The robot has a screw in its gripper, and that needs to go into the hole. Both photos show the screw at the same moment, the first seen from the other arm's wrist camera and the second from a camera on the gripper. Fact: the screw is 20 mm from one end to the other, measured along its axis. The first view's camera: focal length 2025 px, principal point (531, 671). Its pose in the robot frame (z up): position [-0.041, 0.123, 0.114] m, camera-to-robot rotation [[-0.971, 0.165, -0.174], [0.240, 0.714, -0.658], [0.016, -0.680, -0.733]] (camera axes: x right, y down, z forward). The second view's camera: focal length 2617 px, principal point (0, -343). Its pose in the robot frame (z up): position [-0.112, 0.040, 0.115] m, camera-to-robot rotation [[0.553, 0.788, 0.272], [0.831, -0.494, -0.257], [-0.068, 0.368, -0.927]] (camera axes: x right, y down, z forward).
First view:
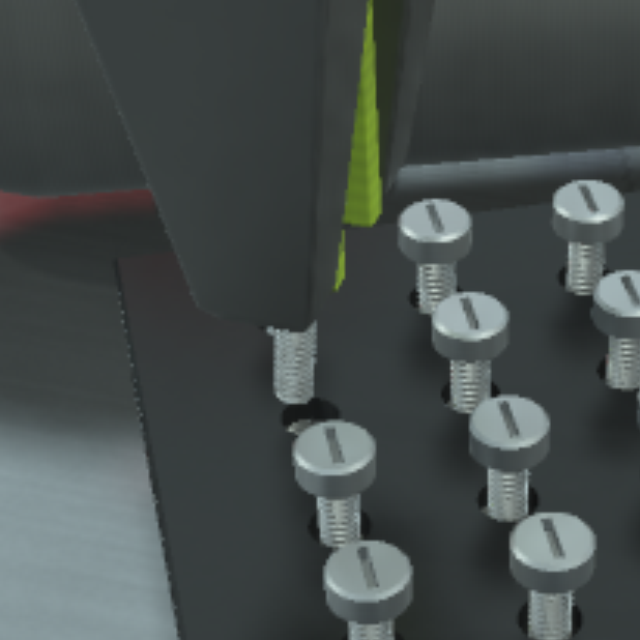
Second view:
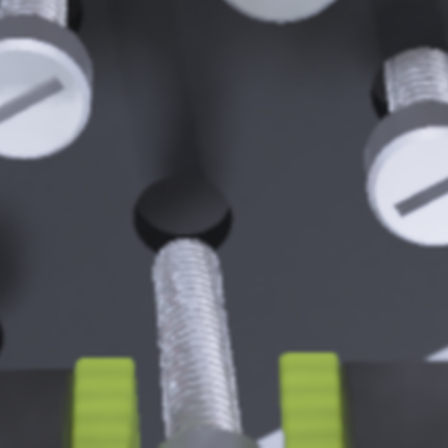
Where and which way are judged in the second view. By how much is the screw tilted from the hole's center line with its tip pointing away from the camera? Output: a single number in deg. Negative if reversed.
6
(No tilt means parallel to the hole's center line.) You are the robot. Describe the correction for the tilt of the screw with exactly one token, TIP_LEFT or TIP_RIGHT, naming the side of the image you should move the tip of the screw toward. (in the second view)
TIP_RIGHT
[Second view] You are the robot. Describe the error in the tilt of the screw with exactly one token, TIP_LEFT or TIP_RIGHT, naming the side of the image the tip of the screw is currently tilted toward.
TIP_LEFT
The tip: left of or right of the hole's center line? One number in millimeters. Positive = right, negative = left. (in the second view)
0
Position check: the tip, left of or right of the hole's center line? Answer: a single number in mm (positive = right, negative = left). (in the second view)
0
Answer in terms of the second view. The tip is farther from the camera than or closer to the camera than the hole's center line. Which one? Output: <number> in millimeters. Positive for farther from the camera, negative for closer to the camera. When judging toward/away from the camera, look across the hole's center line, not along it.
1
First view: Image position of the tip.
(294, 391)
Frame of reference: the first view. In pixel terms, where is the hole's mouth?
(310, 416)
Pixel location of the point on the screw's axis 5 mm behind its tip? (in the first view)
(294, 342)
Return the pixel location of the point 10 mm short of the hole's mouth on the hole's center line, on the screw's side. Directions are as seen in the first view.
(301, 310)
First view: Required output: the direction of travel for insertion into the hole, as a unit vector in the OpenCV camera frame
[-0.02, 0.68, 0.73]
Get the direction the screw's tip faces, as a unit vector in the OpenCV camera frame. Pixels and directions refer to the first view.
[-0.09, 0.62, 0.78]
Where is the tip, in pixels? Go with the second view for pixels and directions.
(186, 267)
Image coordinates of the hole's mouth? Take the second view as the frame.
(182, 218)
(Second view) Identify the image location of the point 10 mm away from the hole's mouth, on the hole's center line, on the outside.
(181, 353)
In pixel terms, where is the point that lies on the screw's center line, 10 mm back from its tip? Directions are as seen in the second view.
(198, 389)
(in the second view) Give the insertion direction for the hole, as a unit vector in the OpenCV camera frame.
[0.07, -0.37, 0.93]
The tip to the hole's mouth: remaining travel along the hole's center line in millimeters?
2 mm
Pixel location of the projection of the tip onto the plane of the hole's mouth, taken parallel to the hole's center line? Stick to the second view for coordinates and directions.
(186, 238)
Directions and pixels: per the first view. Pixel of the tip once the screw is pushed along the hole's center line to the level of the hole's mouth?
(296, 415)
